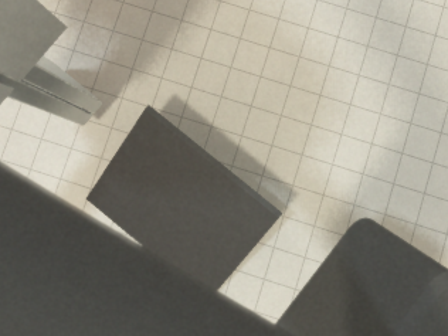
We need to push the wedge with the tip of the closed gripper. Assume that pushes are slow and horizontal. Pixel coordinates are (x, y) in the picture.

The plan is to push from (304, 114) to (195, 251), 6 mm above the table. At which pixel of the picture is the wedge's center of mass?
(190, 193)

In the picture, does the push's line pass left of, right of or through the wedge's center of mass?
Right of it

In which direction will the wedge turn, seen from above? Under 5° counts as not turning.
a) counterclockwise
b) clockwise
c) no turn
b
